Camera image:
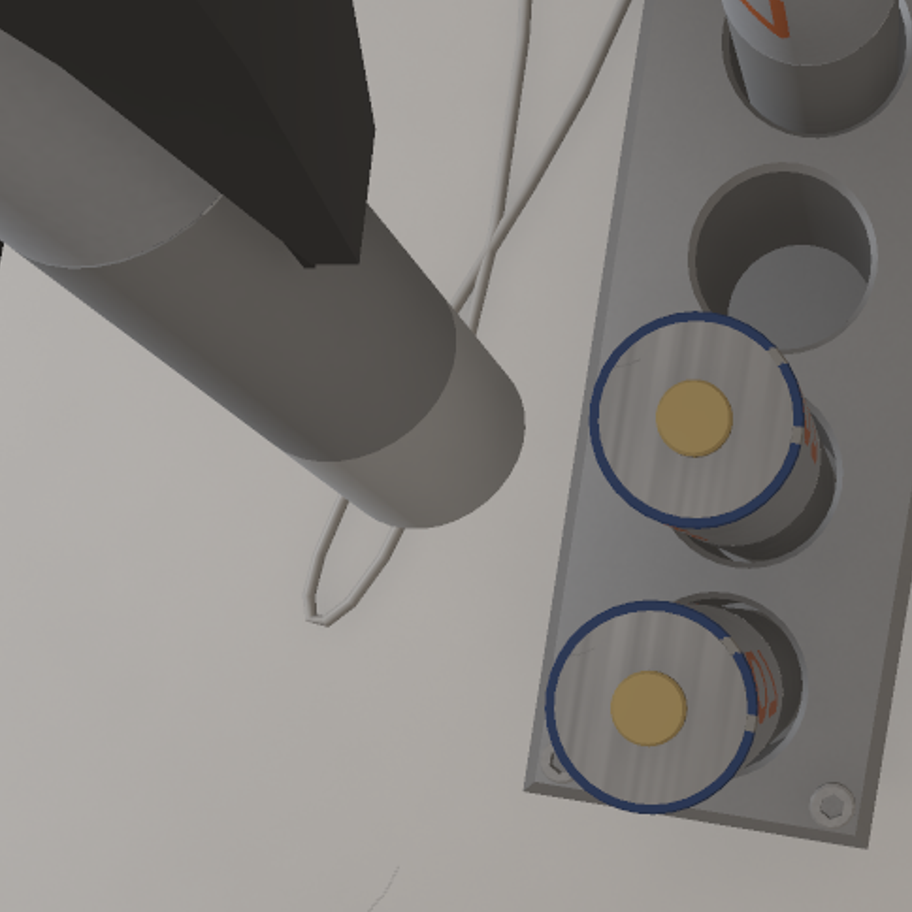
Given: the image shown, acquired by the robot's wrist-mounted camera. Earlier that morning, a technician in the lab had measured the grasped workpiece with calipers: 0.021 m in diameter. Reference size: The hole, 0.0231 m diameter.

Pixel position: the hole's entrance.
[782, 258]
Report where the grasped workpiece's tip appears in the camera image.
[432, 439]
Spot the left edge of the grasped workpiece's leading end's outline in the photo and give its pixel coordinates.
[340, 444]
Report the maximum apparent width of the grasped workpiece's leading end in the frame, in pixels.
198 px
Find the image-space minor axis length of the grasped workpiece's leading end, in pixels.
164 px
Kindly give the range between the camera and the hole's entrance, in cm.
16.0 cm
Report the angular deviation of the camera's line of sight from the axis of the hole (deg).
18 degrees
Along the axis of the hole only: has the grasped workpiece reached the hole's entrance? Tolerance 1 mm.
No
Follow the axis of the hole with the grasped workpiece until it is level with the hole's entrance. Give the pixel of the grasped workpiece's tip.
[520, 474]
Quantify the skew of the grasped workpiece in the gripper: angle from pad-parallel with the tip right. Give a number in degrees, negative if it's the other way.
8
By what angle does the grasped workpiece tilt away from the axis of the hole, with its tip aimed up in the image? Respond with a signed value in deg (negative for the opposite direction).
-18
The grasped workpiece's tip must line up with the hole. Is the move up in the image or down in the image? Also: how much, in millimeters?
Up, 27.8 mm
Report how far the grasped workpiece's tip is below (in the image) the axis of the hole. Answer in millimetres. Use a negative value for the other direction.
27.8
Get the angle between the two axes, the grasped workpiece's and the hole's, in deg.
19 degrees
